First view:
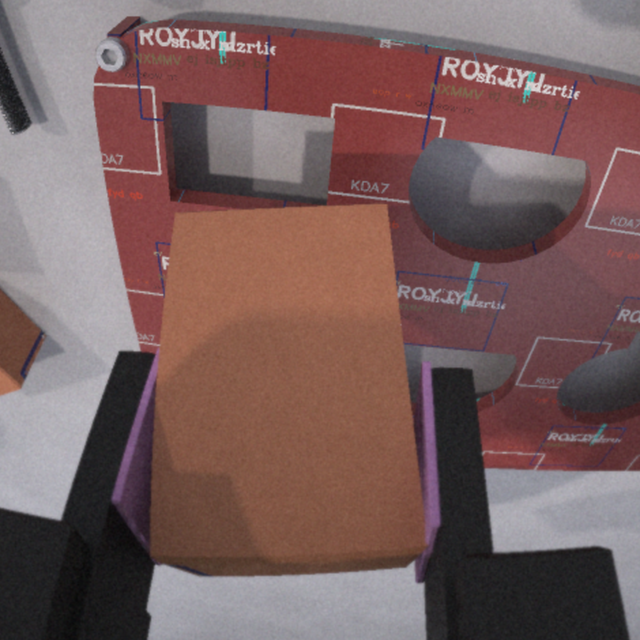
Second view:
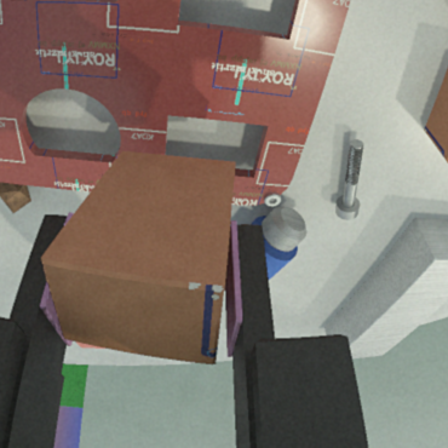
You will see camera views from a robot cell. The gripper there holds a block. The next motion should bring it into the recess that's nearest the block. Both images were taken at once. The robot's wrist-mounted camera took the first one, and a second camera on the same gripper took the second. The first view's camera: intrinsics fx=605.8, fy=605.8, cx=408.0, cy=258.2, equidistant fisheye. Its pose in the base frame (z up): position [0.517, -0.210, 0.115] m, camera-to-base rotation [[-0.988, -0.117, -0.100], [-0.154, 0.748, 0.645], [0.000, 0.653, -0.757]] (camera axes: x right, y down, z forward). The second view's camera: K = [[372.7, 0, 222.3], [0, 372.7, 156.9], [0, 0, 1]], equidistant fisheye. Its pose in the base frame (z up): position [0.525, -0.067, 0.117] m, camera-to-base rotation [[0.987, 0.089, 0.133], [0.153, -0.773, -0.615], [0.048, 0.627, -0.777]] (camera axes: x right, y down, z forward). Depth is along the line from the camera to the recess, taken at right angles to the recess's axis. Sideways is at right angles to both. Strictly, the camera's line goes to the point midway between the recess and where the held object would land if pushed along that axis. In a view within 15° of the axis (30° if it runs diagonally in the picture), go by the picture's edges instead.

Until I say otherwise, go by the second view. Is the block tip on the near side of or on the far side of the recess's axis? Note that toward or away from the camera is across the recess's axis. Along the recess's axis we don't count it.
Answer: Near side
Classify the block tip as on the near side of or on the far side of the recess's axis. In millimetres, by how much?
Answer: Near side, 2.1 mm
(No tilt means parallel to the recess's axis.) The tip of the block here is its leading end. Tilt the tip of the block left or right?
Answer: Left
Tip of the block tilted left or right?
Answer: Right
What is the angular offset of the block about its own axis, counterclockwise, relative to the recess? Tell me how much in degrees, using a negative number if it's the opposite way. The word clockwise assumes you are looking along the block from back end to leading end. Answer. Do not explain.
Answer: +5
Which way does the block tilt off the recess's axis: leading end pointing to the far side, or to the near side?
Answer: Far side
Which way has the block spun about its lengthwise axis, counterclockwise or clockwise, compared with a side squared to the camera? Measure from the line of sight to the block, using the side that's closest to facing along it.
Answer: Counterclockwise
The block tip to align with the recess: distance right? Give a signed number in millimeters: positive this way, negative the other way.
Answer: +11.6
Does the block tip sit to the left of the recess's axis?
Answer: Yes
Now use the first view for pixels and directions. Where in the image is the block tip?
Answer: [285, 247]
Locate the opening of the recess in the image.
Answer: [245, 161]
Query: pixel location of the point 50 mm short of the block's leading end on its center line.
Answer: [295, 560]
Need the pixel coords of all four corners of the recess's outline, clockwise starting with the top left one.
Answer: [162, 101], [335, 118], [325, 218], [170, 201]
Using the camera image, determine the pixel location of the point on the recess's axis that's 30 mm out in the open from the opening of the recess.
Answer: [206, 262]
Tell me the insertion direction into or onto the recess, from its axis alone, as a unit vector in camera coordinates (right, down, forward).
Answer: [0.00, -0.65, 0.76]
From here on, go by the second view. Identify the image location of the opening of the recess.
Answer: [213, 148]
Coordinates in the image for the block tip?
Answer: [177, 190]
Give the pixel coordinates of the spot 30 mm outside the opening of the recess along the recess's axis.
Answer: [217, 212]
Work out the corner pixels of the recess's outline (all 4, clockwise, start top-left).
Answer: [168, 115], [268, 125], [254, 177], [163, 170]
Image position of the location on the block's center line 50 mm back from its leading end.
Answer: [132, 316]
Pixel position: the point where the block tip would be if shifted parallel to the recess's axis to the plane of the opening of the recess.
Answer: [180, 143]
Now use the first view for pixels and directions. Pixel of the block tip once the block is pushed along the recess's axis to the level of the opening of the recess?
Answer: [304, 172]
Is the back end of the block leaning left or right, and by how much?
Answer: Right, 12°
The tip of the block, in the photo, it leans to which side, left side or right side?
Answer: left
